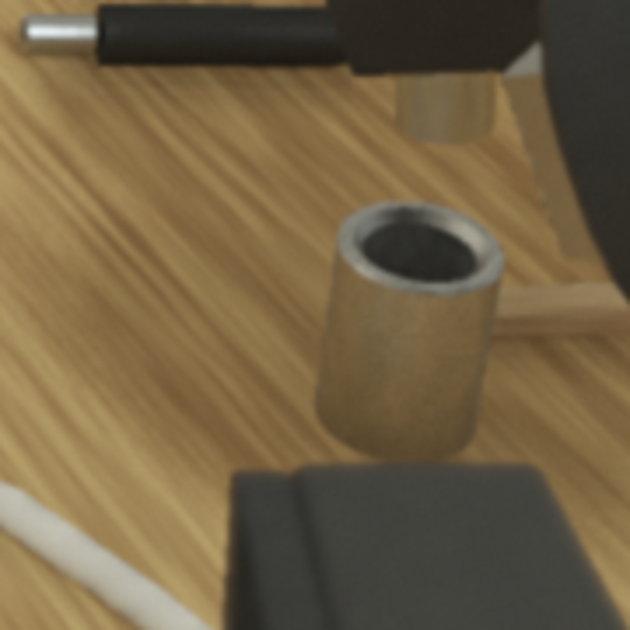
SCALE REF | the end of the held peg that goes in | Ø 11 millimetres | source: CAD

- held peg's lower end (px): [445, 118]
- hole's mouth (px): [421, 244]
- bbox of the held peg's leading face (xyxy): [395, 93, 496, 144]
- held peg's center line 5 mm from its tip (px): [446, 79]
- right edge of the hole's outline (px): [478, 254]
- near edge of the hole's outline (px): [416, 275]
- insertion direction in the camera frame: [-0.04, 0.89, 0.45]
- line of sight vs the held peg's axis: 58.5°
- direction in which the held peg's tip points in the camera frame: [0.08, 0.89, 0.44]
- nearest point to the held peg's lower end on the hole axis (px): [440, 122]

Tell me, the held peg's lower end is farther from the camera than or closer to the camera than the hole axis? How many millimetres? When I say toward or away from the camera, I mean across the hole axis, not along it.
farther, 1.0 mm

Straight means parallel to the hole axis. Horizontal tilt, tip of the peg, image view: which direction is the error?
Right

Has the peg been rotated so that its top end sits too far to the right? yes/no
no
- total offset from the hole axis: 1.1 mm
